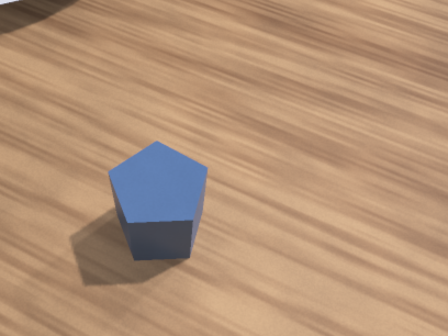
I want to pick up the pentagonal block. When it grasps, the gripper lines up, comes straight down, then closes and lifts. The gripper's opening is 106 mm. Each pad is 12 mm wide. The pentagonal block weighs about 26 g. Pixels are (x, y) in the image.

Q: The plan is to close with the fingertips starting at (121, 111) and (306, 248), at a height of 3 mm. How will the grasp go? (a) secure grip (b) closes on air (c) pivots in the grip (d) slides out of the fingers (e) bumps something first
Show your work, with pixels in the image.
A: Way in: clear.
Between the pads: nothing. They close 8 mm to the side of it.
Answer: b
